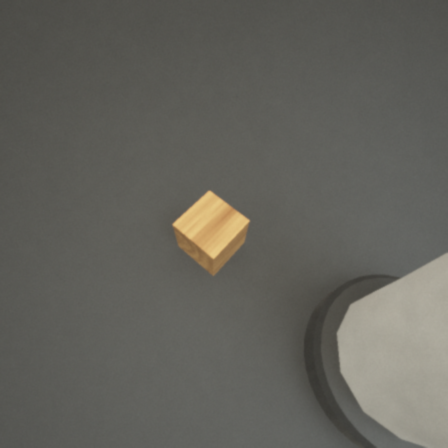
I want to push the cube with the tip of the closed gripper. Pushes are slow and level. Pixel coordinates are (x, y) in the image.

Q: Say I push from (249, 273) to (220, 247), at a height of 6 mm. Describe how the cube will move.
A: It slides along with almost no turn.
